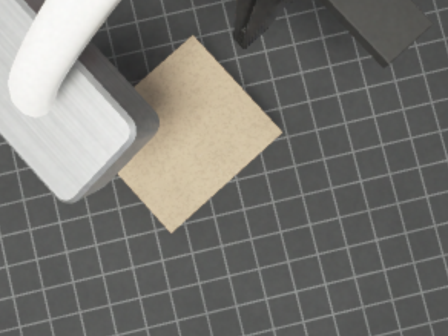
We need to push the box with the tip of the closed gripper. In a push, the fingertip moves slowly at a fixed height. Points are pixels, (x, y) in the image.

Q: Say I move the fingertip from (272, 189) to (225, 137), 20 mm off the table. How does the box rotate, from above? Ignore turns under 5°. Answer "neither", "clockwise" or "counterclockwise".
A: counterclockwise
